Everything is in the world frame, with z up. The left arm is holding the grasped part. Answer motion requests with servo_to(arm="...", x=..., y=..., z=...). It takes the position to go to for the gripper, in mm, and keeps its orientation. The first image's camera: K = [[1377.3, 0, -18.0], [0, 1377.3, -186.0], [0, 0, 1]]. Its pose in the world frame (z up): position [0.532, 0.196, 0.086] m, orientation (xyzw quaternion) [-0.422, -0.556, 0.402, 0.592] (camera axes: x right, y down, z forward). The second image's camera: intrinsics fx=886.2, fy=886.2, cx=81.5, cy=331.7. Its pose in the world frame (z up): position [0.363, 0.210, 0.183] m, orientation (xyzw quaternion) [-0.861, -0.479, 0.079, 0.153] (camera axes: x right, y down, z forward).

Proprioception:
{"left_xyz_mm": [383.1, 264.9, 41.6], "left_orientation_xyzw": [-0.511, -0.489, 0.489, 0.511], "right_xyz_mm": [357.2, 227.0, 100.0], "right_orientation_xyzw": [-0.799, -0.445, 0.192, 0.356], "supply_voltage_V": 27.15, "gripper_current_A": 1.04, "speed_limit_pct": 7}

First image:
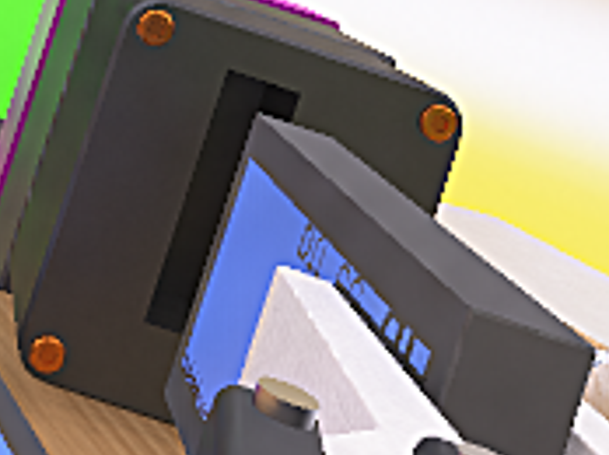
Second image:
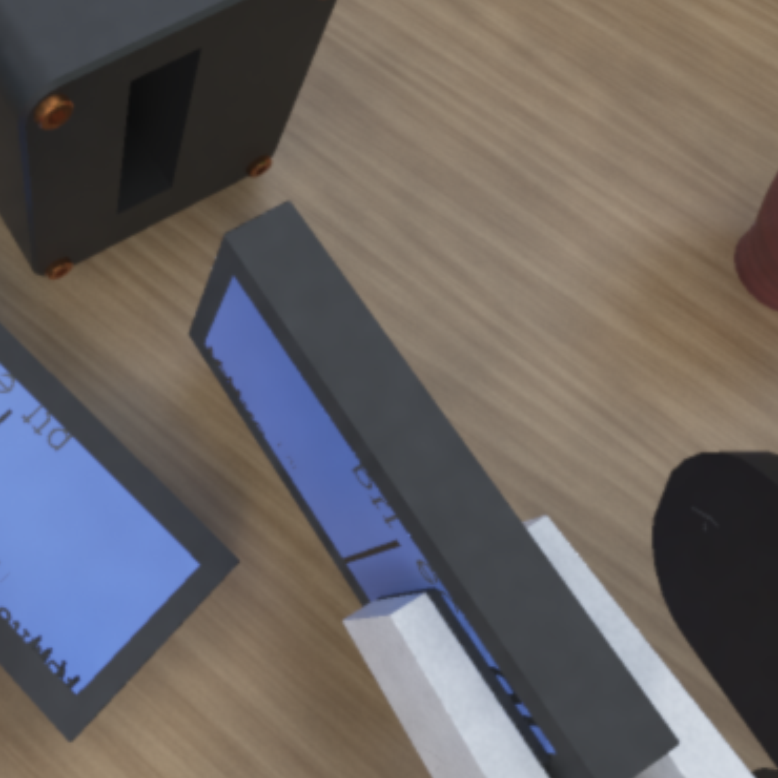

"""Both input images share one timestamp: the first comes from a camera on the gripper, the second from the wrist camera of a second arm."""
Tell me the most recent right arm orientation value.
[-0.799, -0.445, 0.192, 0.356]
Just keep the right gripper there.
servo_to(arm="right", x=357.2, y=227.0, z=100.0)
